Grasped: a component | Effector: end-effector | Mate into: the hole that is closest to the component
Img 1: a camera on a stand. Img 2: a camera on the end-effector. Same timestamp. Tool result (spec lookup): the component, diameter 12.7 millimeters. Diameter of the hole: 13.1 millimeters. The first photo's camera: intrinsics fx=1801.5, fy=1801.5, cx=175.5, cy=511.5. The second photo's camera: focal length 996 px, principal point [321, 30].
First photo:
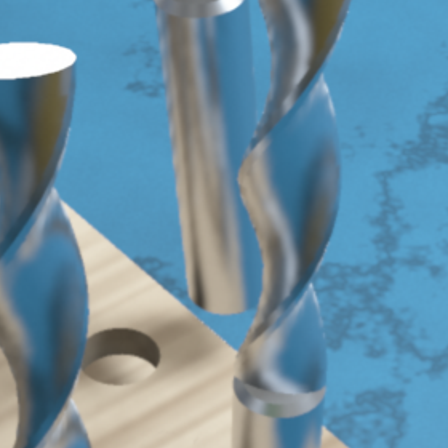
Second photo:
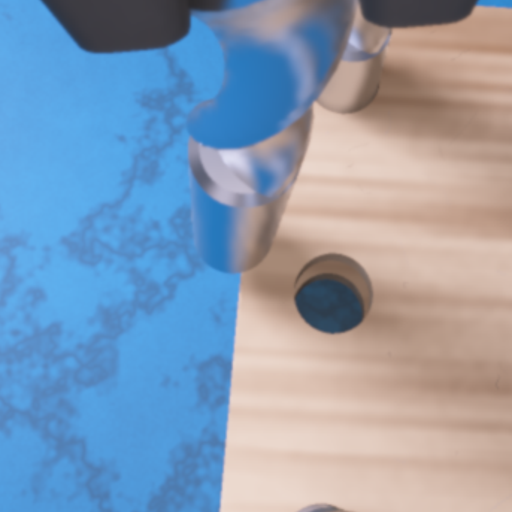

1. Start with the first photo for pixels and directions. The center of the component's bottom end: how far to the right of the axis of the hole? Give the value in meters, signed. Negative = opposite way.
0.0173

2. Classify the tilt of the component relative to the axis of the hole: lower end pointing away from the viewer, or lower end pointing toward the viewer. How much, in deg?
0 degrees

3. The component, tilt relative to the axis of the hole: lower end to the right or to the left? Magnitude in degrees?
Right, 5 degrees

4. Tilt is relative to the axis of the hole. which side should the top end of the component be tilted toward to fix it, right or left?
right

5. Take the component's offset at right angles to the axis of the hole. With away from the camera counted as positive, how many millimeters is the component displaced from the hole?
4.9 mm

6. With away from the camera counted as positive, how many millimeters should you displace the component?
-4.9 mm
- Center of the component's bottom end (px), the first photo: [229, 292]
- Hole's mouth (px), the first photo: [118, 356]
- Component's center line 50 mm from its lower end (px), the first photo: [202, 11]
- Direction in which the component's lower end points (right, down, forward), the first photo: [0.09, 0.66, 0.74]
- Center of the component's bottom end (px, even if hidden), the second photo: [233, 234]
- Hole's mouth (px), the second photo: [333, 292]
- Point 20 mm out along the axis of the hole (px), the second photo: [340, 268]
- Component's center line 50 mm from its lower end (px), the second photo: [244, 157]
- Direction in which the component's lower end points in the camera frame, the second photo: [-0.11, 0.36, 0.93]
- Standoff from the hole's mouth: 0.0086 m
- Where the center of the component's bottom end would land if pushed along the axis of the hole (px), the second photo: [235, 246]
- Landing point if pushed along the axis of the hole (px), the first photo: [228, 333]

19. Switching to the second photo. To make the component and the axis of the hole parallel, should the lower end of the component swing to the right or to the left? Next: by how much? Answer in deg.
Right, 4 degrees

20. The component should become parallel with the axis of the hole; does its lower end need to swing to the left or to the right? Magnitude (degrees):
Right, 4 degrees
